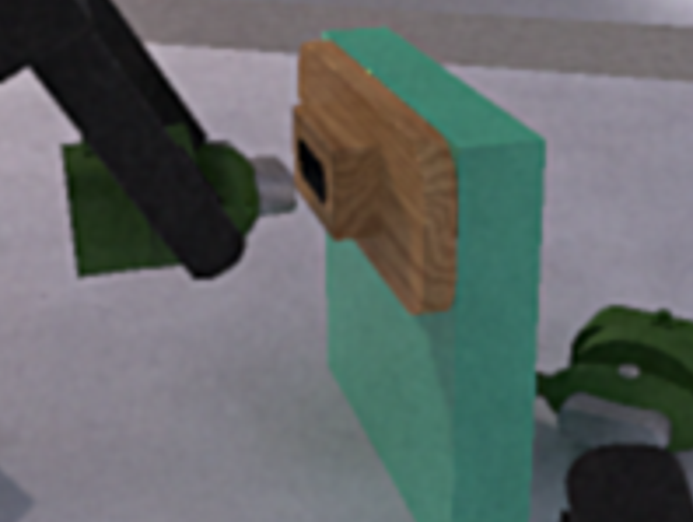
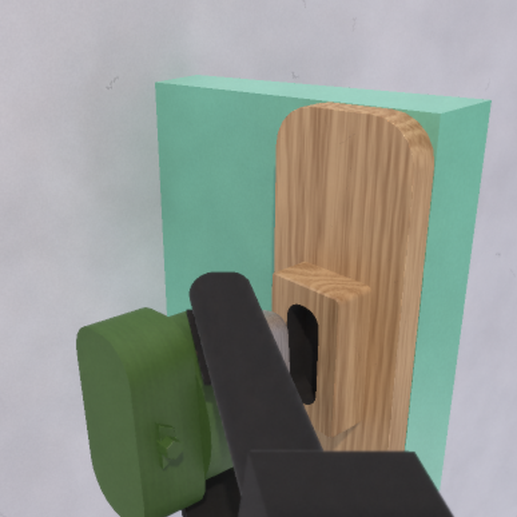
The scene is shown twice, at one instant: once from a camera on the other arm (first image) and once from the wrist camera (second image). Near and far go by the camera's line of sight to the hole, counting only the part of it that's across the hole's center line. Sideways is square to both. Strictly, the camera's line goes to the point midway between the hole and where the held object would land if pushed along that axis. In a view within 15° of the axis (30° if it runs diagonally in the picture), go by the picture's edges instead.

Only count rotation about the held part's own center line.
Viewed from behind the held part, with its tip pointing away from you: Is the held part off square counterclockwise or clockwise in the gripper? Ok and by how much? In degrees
counterclockwise, 15°

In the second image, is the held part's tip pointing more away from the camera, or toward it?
away

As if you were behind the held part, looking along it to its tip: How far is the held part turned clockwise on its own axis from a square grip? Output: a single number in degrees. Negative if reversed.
-15
